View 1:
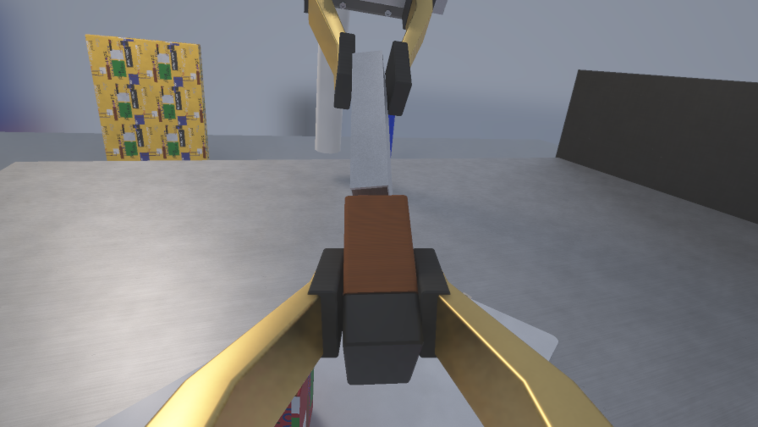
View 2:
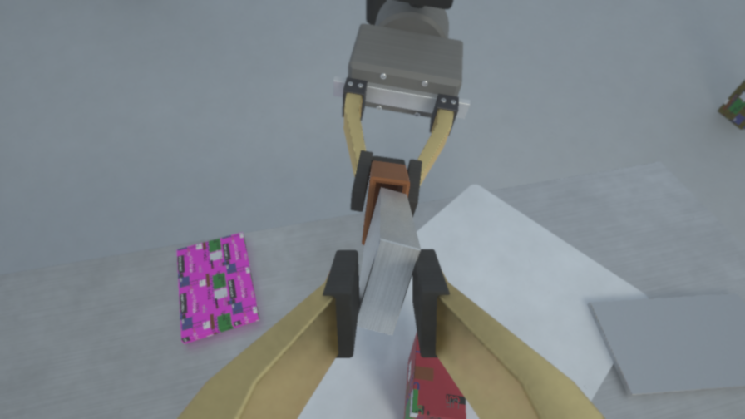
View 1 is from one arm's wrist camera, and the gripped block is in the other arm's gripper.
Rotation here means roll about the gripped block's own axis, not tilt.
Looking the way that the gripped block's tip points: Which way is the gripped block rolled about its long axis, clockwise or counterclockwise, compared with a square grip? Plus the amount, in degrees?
17 degrees clockwise

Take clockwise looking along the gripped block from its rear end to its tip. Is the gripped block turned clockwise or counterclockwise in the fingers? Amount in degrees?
17 degrees clockwise

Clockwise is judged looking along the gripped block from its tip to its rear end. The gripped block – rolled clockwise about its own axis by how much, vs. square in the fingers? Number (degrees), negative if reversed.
-17
